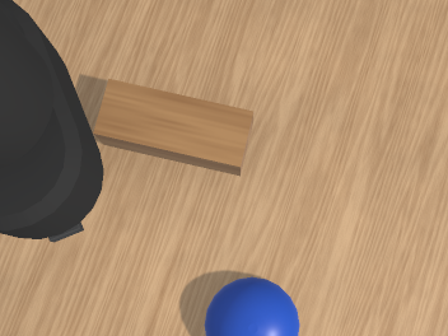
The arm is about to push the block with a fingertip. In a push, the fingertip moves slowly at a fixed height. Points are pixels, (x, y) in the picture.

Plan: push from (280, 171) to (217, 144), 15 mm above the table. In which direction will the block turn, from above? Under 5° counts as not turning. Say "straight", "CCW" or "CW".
straight
